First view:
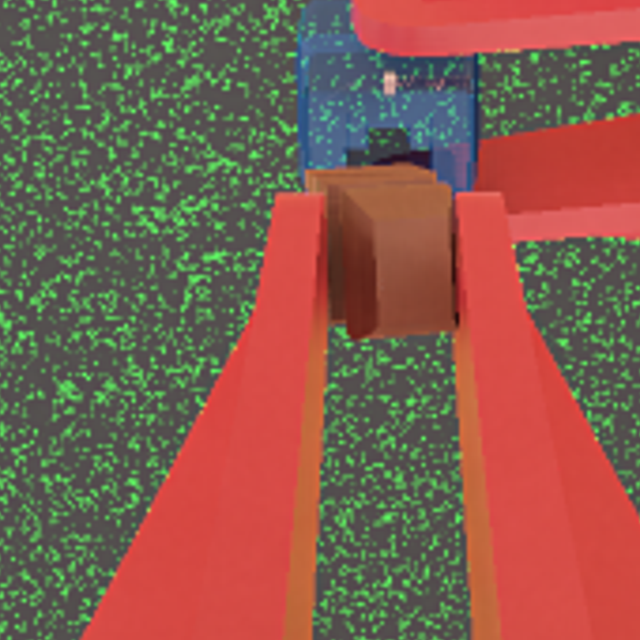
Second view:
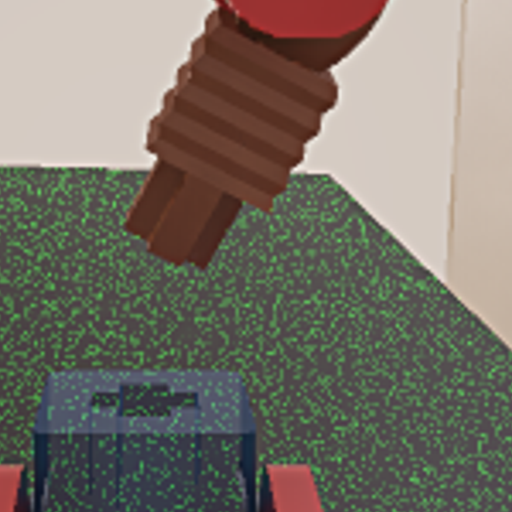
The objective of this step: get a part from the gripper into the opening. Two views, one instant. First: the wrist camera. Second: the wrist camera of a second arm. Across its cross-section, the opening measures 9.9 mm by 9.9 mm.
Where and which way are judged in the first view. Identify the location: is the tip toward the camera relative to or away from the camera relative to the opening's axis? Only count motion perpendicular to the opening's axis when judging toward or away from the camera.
toward
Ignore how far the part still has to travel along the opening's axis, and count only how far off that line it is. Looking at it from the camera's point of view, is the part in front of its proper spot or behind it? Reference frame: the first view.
front
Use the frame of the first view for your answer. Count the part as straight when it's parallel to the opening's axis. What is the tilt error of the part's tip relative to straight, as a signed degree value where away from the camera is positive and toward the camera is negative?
+28.2°
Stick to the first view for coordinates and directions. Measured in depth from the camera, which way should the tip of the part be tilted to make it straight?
Toward the camera
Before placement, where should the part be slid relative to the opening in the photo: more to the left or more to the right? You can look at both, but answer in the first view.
It should be slid more to the right.
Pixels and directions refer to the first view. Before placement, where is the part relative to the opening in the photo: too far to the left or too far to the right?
It's too far to the left.
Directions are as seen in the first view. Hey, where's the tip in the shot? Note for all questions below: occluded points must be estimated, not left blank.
(349, 223)
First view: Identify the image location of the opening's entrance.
(388, 166)
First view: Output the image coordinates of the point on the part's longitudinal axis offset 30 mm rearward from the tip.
(401, 261)
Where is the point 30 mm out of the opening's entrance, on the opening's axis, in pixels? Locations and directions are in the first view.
(390, 338)
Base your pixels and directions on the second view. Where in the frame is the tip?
(164, 243)
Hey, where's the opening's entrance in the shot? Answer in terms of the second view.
(144, 399)
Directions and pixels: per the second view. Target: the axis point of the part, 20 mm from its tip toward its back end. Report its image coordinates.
(267, 60)
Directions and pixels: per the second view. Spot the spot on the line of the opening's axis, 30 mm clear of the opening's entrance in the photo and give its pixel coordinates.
(144, 76)
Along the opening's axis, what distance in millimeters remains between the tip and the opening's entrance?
14 mm
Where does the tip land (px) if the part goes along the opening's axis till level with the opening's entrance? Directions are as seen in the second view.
(163, 386)
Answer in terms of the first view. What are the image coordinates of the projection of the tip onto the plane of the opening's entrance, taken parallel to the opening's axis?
(352, 153)
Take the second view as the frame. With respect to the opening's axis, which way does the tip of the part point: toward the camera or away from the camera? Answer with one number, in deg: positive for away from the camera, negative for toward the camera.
11.0
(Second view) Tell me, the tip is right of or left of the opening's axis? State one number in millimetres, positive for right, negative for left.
2
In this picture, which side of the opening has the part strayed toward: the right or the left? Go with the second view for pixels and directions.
It has strayed toward the right.
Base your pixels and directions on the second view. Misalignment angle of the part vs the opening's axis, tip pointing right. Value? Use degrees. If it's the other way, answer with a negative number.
-27.6
